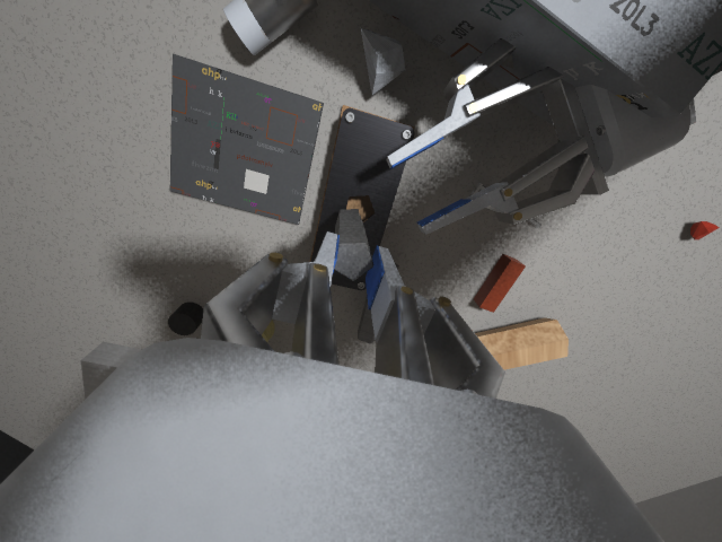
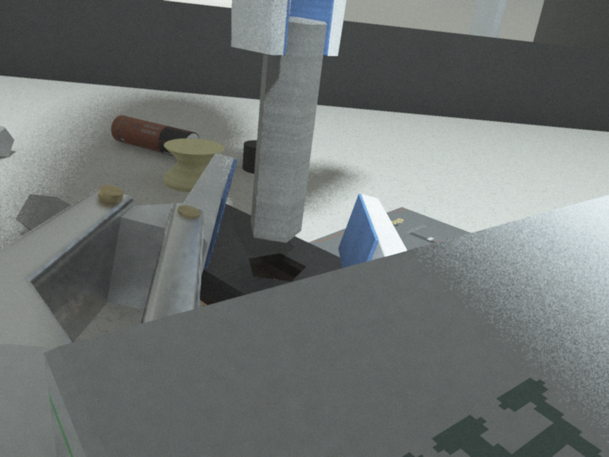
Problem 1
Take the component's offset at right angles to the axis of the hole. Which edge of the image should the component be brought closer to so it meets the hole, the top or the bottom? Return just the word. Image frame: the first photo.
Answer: top
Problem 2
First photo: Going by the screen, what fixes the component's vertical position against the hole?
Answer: Bring it higher
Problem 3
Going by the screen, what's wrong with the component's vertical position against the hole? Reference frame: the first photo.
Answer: It's low
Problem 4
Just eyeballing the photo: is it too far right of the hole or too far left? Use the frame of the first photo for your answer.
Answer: It's too far left.
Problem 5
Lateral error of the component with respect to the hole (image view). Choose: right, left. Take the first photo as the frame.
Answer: Left
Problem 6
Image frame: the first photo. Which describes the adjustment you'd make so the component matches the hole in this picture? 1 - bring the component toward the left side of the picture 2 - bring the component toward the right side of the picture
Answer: 2
